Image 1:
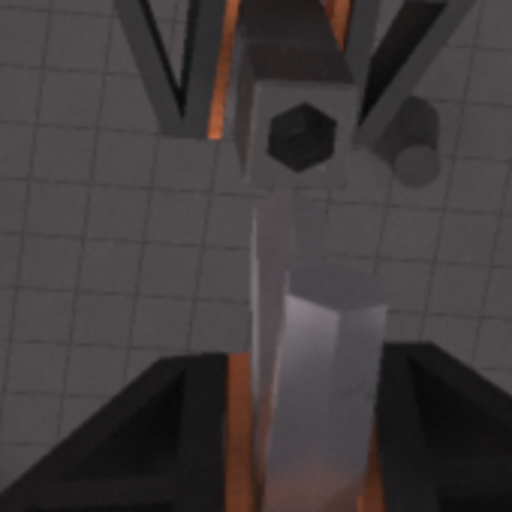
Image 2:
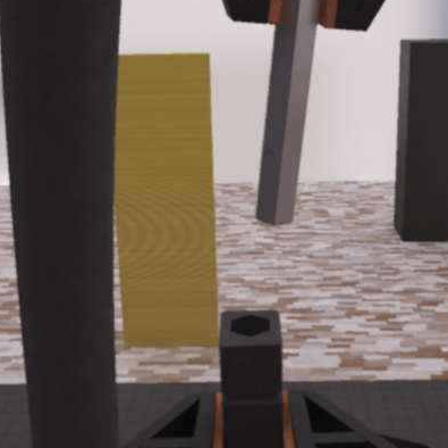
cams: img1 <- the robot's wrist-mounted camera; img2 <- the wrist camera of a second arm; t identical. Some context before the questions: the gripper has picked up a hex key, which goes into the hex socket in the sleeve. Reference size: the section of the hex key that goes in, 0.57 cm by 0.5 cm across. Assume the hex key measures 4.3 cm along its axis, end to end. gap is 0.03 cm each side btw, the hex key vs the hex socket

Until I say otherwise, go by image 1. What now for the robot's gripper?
Tilt the hex key's rear end 5 degrees to the right and 5 degrees further from the camera, pivoting on its tip. Move the hex key 3.0 mm to the right and 1.9 mm further from the camera. Then slide it straight in.
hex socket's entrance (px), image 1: [302, 137]
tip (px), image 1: [287, 221]
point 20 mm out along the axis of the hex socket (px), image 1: [341, 255]
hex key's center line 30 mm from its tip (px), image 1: [299, 437]
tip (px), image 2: [273, 217]
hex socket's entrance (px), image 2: [250, 325]
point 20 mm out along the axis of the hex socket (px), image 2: [246, 190]
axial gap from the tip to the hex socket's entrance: 16.3 mm
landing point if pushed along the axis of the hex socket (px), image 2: [275, 326]
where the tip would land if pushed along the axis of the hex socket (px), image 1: [261, 128]
